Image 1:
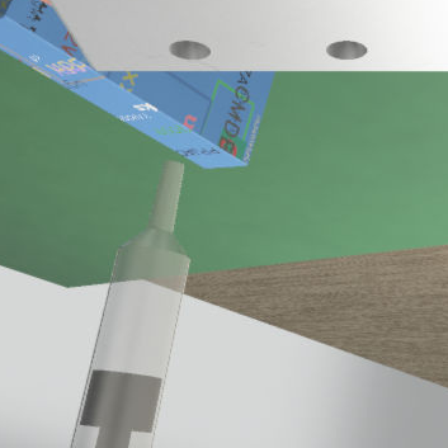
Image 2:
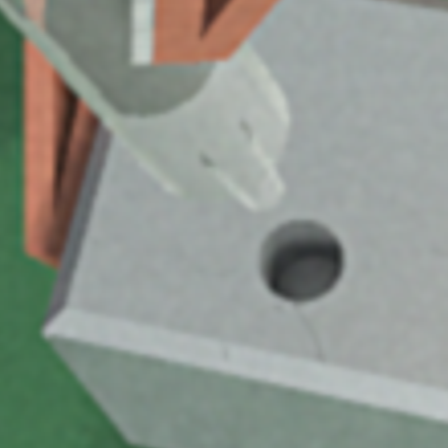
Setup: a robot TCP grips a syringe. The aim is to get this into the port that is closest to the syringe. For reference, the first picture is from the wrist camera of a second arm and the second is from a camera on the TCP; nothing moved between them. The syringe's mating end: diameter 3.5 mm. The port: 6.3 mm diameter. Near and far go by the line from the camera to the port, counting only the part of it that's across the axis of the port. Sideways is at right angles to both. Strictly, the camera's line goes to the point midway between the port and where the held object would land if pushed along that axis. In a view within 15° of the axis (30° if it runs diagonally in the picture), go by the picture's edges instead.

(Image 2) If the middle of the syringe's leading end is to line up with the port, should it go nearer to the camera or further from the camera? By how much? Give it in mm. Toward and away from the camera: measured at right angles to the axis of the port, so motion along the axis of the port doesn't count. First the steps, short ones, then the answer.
Image 2: tip at [261, 189], port at [300, 260]
Image 1: tip at [174, 164], port at [189, 50]
Let g be the gap along the axis, d the offset away from image 2's camera, and s the offset to the right in image 2
s ≈ -0.6 mm
In image 2 it looks 5.3 mm out along the axis: 0.31 g + 0.95 d = 5.3
In image 1 it looks 16.1 mm out along the axis: 0.89 g - 0.29 d - 0.34 s = 16.1
Solving: g = 17.8 mm, d = -0.2 mm
Answer: 0.2 mm further
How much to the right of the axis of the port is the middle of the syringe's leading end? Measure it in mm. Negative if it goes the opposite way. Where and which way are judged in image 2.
-0.6
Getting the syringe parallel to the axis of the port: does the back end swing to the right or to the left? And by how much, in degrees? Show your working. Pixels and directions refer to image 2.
Tip at [261, 189]
30 mm back along its center line: [133, 27]
If it were straight, that would be at [188, 19]
The difference has a component of 54.6 px to the left
At about 17.87 px/mm, that's 54.6 / 17.87 = 3.1 mm
Its back end leans asin(3.1 / 30) = 6° that way, so its tip points to the right
Answer: 6° right
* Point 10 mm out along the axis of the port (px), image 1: [182, 111]
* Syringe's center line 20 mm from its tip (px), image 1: [141, 314]
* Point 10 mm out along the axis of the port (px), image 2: [283, 218]
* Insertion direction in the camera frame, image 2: [0.20, 0.38, 0.90]
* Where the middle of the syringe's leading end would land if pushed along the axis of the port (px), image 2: [295, 267]
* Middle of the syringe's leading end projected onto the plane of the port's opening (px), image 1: [188, 52]
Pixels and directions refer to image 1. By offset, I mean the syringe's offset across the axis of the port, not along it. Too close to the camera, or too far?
Too far.
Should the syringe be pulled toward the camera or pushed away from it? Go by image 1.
pulled
